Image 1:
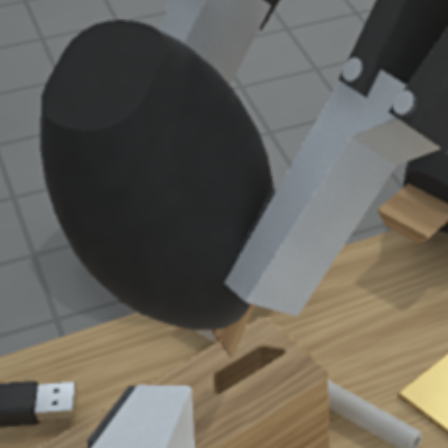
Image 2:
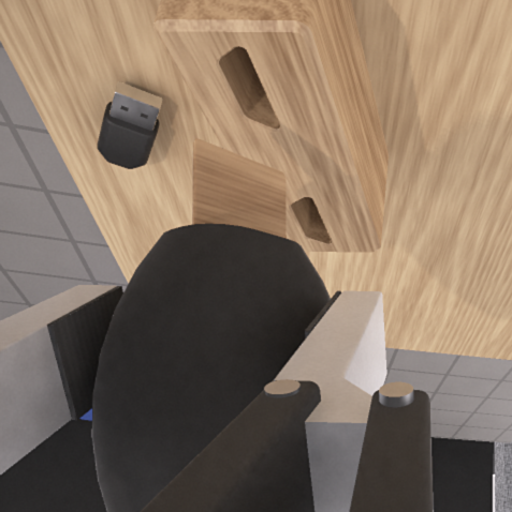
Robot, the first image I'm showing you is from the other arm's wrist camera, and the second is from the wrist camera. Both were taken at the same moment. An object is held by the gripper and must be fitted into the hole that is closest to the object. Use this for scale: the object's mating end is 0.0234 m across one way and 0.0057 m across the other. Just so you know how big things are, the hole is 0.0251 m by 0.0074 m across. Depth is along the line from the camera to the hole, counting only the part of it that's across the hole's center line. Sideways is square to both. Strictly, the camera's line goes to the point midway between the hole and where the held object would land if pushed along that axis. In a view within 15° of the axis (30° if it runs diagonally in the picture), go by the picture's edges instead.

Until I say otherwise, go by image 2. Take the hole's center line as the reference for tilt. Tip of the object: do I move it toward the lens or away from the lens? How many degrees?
Away from the lens, 13.3°

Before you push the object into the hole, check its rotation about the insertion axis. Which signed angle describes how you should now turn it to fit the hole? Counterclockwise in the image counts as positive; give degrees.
-29.8°

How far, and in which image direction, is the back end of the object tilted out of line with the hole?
9.4° to the right
